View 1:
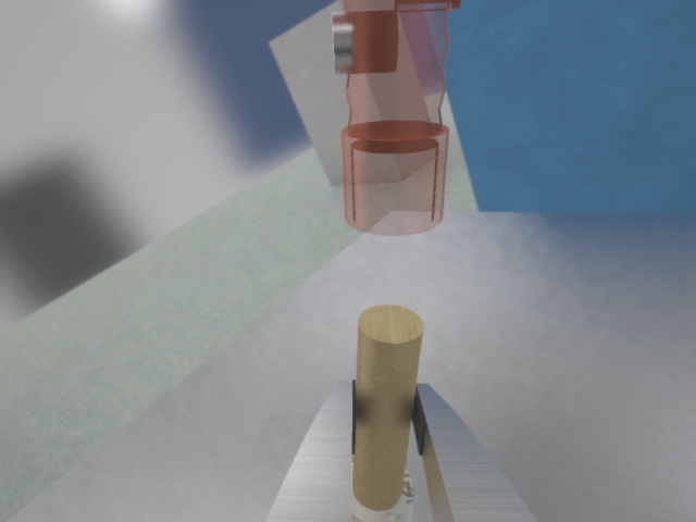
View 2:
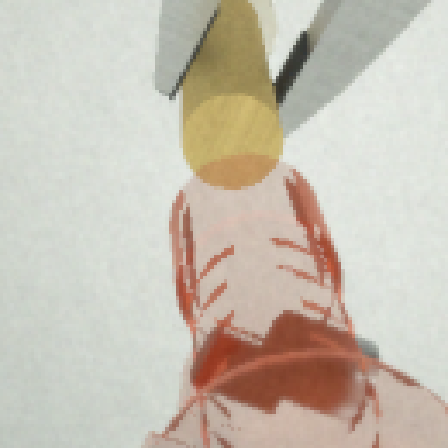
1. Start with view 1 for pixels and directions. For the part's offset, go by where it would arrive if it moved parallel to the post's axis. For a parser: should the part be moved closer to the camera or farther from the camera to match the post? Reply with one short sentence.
It should be moved closer to the camera.

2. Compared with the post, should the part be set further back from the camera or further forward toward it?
Further forward

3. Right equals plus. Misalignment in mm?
-1 mm

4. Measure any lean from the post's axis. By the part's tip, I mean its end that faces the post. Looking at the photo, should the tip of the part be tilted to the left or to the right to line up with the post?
To the left.

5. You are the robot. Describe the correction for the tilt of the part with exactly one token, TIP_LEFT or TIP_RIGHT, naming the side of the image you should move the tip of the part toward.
TIP_LEFT

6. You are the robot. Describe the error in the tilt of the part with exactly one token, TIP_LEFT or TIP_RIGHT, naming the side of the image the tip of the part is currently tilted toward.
TIP_RIGHT
